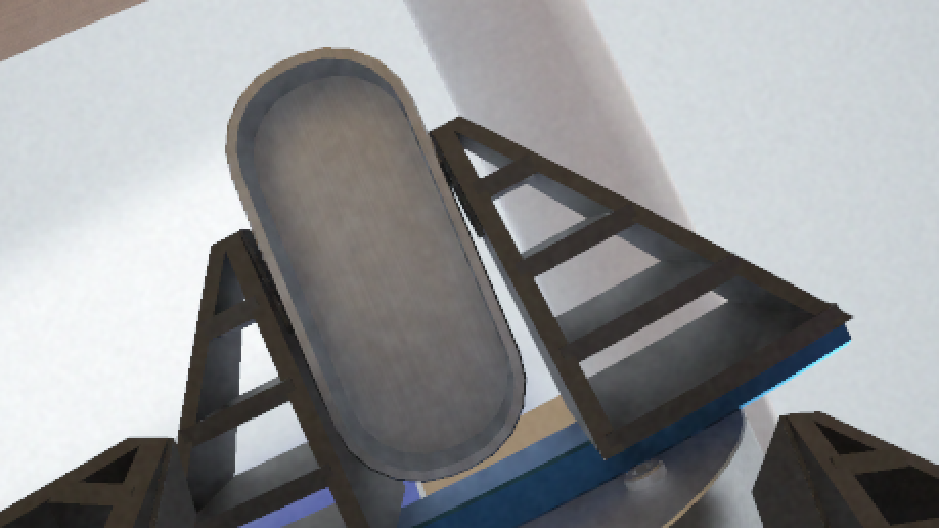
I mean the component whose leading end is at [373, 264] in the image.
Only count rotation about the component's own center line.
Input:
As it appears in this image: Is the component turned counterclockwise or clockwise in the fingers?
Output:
clockwise
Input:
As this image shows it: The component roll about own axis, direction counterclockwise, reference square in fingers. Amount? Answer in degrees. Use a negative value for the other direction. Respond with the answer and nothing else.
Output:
-4
